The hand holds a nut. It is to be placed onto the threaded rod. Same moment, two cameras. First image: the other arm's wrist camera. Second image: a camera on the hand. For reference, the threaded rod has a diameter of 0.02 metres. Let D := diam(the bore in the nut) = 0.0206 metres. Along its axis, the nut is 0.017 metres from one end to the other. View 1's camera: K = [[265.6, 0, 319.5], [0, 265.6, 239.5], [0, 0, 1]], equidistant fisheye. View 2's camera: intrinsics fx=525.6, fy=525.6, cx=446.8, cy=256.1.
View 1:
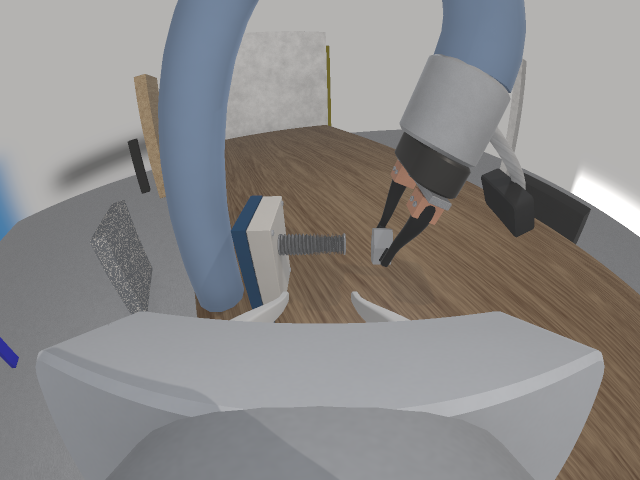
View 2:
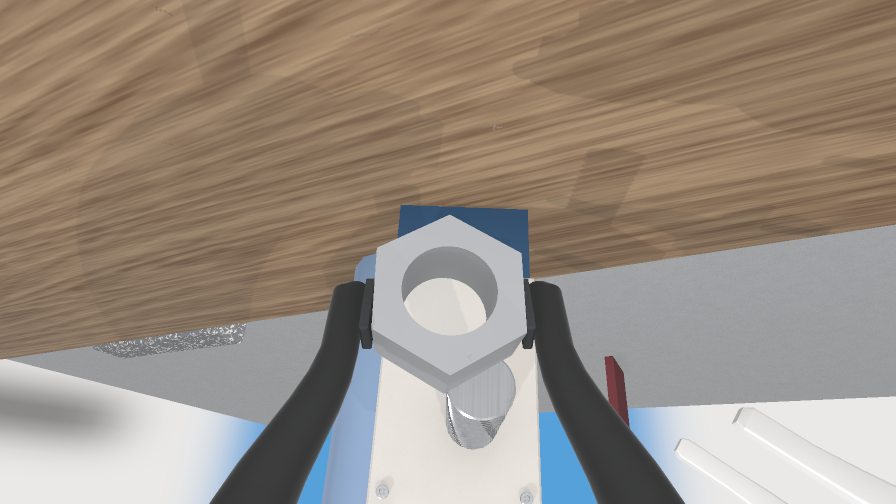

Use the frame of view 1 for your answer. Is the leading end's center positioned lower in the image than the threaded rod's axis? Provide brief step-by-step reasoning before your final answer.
Leading end at [372, 245], threaded rod at [345, 244]
Gap along the axis ≈ 26.5 mm
Pushed straight on, it lands at [344, 245]
Its miss has a component of 1.7 px down in the image
Scale that way ≈ 1.1 px/mm
Offset = 1.7 / 1.1 = 1.5 mm
Answer: Yes
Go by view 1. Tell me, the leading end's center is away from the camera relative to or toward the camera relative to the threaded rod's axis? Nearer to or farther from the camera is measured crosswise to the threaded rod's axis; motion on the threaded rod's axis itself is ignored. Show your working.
View 1: leading end at [372, 245], threaded rod at [345, 244]
View 2: leading end at [443, 316], threaded rod at [481, 384]
Let g be the gap along the axis, d the offset away from view 1's camera, and s the offset downward in view 1
s ≈ 1.6 mm
In view 1 it looks 25.7 mm out along the axis: 1.0 g - 0.06 d = 25.7
In view 2 it looks -12.4 mm across the axis (right is positive): -0.92 d + 0.39 s = -12.4
Solving: g = 26.5 mm, d = 14.2 mm
Answer: Away
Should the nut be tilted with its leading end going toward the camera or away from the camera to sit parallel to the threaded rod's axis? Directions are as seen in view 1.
Toward
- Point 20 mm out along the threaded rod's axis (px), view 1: [367, 243]
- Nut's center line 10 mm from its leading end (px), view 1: [383, 245]
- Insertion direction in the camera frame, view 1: [-1.00, 0.01, 0.04]
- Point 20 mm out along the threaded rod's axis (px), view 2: [485, 364]
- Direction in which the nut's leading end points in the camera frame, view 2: [-0.08, 0.45, 0.89]
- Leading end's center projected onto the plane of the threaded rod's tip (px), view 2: [444, 350]
